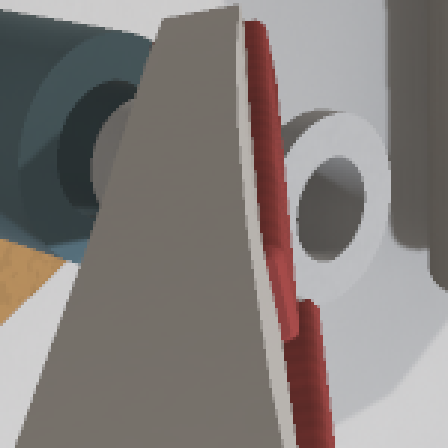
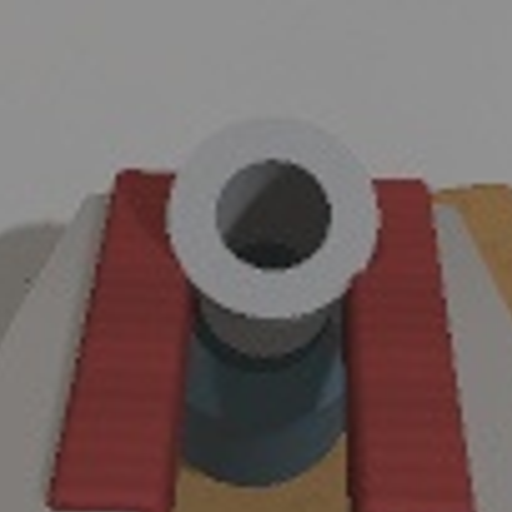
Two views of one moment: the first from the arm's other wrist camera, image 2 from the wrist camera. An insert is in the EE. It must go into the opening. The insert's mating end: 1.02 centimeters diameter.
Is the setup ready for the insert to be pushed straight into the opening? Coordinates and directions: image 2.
Yes. It's lined up and straight, so push it straight in.
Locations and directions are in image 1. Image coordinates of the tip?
(139, 160)
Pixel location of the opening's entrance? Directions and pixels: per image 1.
(110, 149)
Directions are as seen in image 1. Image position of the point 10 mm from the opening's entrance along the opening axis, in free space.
(198, 172)
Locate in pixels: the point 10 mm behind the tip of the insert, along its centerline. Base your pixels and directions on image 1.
(231, 183)
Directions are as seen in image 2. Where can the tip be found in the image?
(266, 289)
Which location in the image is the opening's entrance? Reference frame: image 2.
(259, 301)
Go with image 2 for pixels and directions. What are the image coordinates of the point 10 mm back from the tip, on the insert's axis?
(269, 254)
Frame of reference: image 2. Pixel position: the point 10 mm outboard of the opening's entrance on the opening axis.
(262, 267)
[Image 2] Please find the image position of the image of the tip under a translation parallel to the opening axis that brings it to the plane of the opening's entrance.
(265, 299)
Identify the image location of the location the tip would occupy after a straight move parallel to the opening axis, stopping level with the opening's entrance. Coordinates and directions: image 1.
(112, 153)
